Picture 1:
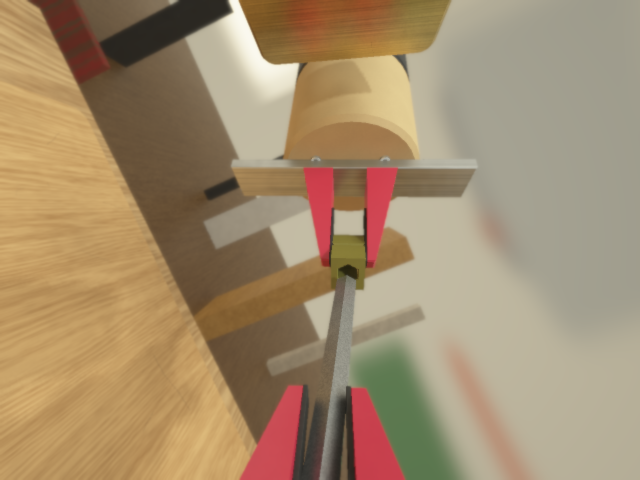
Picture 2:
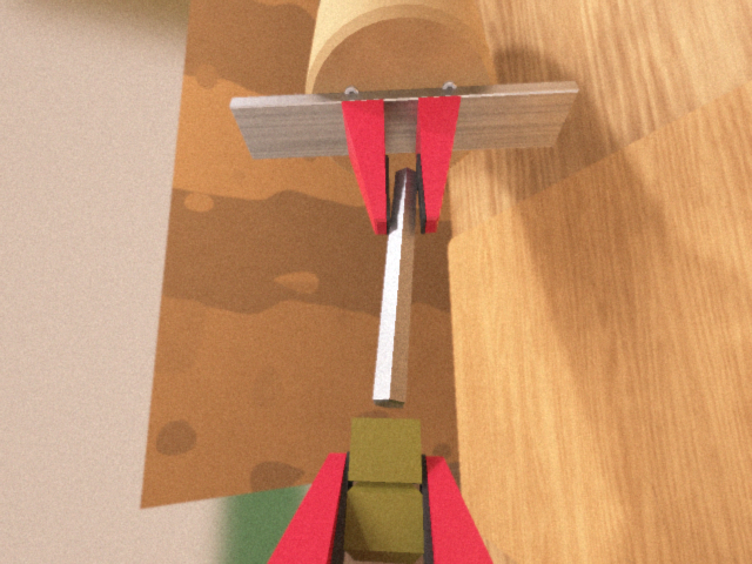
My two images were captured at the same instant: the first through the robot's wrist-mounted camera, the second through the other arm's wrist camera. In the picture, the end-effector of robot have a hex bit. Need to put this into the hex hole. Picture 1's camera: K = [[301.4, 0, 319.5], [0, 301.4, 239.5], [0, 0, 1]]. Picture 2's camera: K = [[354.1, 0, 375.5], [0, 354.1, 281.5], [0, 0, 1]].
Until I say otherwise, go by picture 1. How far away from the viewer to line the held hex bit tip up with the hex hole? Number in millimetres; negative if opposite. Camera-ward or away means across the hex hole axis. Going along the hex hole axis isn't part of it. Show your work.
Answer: Picture 1: tip at (346, 283), hex hole at (347, 274)
Picture 2: tip at (389, 405), hex hole at (386, 424)
Let g be the gap along the axis, d the offset away from picture 1's camera, and s the offset to the right in picture 1
s ≈ -0.5 mm
In picture 1 it looks 3.6 mm out along the axis: 0.55 g + 0.84 d = 3.6
In picture 2 it looks 4.2 mm out along the axis: 0.99 g - 0.14 d = 4.2
Solving: g = 4.4 mm, d = 1.4 mm
Answer: -1.4

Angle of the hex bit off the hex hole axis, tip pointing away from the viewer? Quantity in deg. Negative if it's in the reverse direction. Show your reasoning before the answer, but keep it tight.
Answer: If it were straight, the hex bit would be seen about 35° from end-on
It's seen about 35° from end-on
Its tail end leans 35 - 35 = 0°
Answer: 0

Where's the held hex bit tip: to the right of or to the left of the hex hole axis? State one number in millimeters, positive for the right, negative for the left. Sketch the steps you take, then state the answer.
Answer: Tip at (346, 283), hex hole at (347, 274)
Gap along the axis ≈ 4.4 mm
Pushed straight in, it lands at (346, 277)
Its miss has a component of 1.1 px to the left
Scale that way ≈ 2.4 px/mm
Offset = 1.1 / 2.4 = 0.5 mm
Answer: -0.5

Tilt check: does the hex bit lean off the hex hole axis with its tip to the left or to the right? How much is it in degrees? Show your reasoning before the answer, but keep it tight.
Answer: Tip at (346, 283)
50 mm back along its center line: (332, 393)
If it were straight, that would be at (344, 394)
The difference has a component of 12.3 px to the left
At about 3.85 px/mm, that's 12.3 / 3.85 = 3.2 mm
Its tail end leans asin(3.2 / 50) = 4° that way, so its tip points to the right
Answer: Right, 4 degrees

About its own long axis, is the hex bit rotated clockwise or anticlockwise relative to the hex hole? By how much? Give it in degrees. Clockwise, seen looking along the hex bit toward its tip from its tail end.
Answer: 0 degrees
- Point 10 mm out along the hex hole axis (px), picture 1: (347, 288)
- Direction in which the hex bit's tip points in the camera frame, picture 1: [0.15, -0.45, 0.88]
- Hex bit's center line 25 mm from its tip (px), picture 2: (396, 309)
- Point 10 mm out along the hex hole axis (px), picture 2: (387, 379)
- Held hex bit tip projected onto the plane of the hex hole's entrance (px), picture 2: (389, 425)
